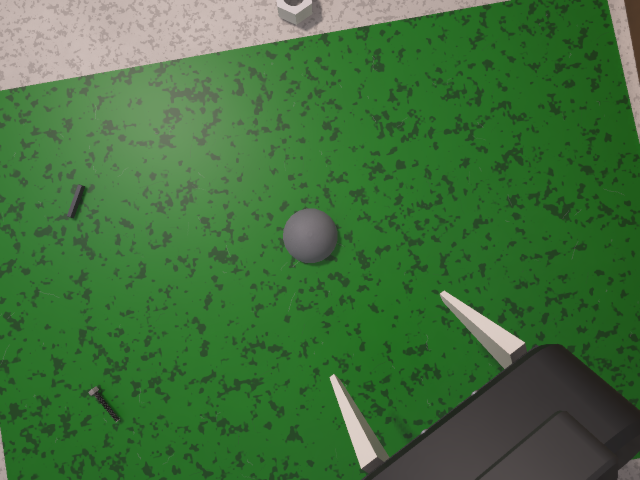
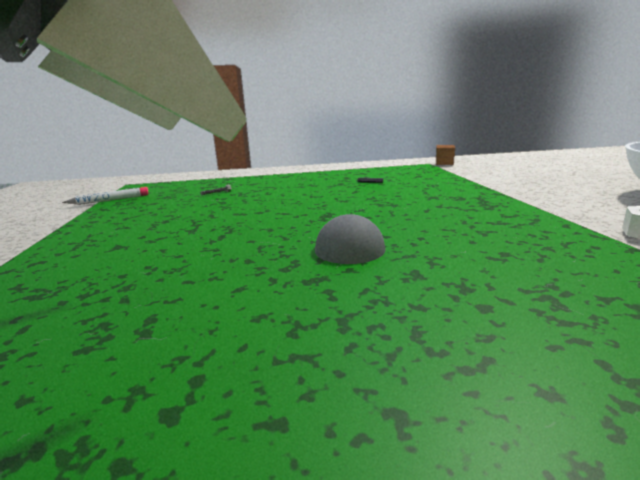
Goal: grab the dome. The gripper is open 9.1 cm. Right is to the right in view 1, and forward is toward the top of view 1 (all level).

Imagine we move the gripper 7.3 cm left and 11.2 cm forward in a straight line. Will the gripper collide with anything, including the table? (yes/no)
no
